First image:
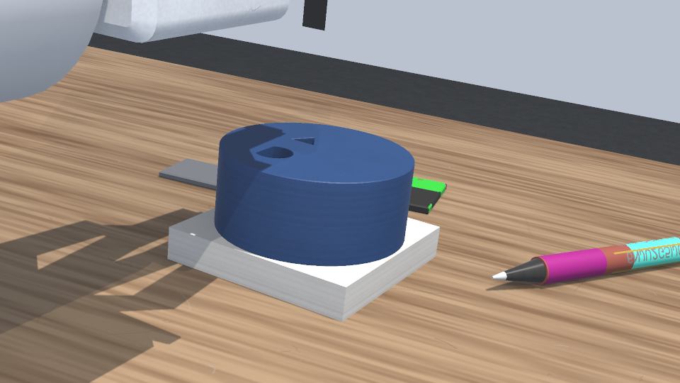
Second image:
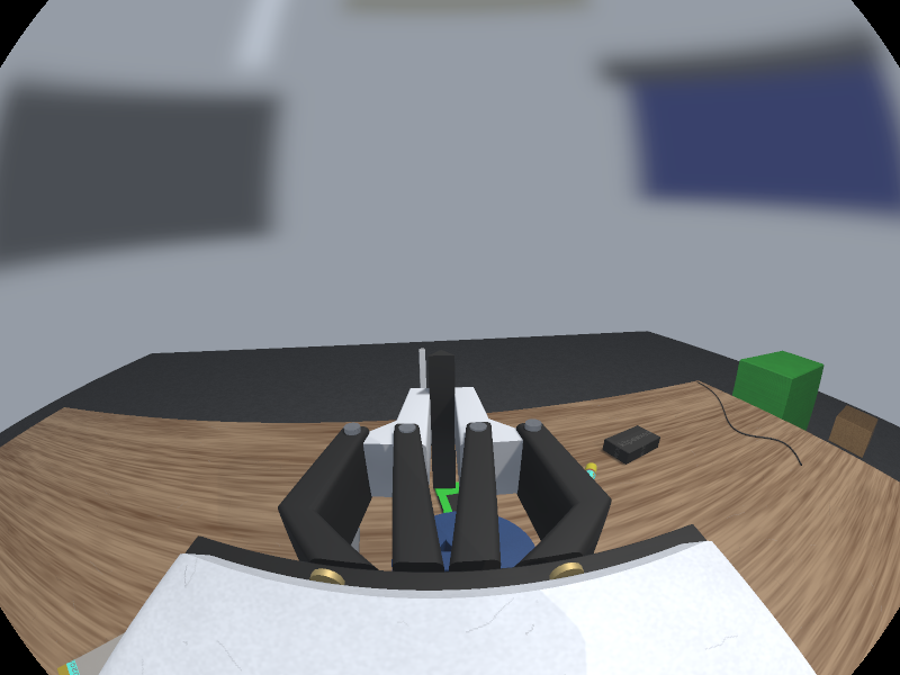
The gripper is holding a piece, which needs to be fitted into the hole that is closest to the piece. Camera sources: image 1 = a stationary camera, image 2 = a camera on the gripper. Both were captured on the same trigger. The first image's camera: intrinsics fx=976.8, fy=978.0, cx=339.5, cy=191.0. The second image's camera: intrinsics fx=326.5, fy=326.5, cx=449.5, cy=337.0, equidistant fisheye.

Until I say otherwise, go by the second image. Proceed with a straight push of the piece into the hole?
Yes. It's lined up and straight, so slide it straight in.
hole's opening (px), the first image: [306, 140]
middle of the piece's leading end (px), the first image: [317, 27]
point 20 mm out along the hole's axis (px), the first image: [311, 86]
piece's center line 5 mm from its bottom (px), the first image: [318, 13]
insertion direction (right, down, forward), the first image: [-0.10, 0.94, 0.33]
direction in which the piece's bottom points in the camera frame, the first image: [-0.10, 0.94, 0.33]
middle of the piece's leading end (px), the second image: [444, 484]
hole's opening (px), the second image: [445, 547]
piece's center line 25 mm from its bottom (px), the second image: [442, 434]
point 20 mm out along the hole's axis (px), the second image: [445, 520]
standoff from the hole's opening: 41 mm
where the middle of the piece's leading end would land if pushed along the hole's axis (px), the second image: [445, 547]
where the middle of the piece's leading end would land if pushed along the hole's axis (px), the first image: [306, 140]
